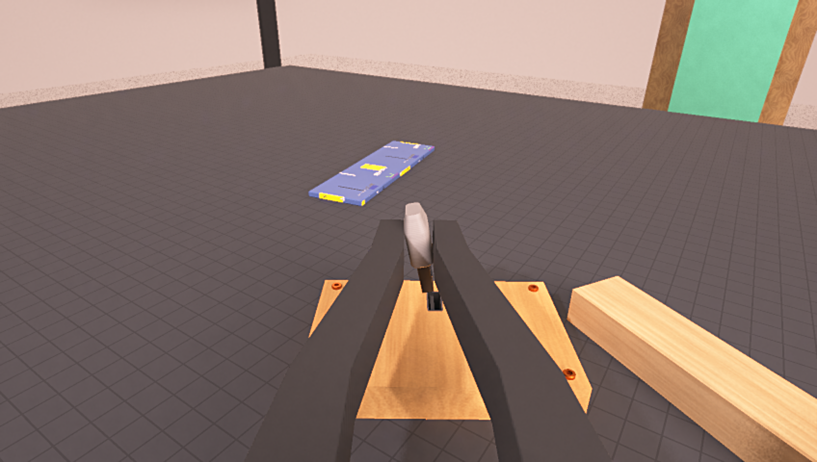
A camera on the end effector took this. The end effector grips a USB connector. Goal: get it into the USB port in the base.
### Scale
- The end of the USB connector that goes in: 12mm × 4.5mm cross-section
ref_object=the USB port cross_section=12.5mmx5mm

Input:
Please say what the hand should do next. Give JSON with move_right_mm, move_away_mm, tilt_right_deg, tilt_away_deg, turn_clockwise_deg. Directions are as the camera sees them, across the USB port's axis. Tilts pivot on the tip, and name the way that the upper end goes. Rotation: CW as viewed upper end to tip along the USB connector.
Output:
{"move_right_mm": 2.9, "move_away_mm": 4.1, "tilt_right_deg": 11, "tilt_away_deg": 2, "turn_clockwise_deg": 0}
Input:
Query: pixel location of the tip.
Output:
x=427, y=283
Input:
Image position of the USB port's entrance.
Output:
x=434, y=301
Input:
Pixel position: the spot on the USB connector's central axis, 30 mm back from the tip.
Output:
x=413, y=212
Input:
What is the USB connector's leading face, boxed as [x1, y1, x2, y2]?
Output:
[421, 274, 434, 293]
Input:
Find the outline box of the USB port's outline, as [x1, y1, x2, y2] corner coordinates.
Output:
[427, 292, 441, 310]
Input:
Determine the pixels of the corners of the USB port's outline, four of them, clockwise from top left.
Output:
x=427, y=292, x=439, y=292, x=441, y=310, x=428, y=310
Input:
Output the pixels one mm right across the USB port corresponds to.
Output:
2.6
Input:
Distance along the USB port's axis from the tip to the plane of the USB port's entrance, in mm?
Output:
11 mm
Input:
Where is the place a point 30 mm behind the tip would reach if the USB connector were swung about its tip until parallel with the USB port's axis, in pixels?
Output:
x=430, y=210
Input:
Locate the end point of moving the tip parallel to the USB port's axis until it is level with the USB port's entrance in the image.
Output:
x=426, y=306
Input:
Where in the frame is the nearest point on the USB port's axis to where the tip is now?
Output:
x=435, y=278
